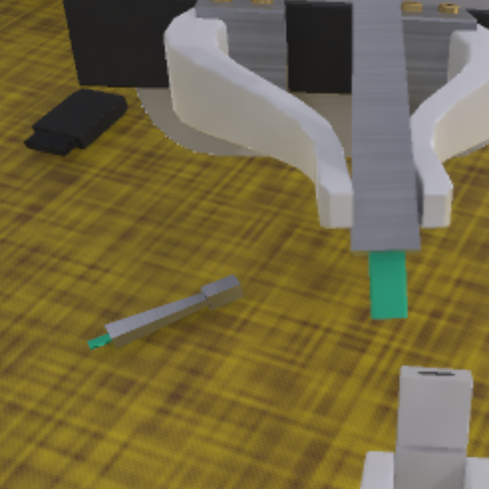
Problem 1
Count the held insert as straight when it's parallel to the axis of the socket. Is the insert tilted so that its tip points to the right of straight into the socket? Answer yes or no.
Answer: yes
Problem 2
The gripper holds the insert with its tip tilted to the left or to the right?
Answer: The tip is tilted to the right.
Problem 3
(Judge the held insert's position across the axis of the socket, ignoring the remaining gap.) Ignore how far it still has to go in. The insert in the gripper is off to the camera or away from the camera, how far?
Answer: To the camera, 1.9 mm.
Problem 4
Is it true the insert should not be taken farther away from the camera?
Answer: No
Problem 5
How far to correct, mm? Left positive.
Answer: -6.9 mm
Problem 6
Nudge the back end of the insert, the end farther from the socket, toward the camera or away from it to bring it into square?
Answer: Toward the camera
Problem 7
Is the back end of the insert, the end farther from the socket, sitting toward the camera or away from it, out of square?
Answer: Away from it
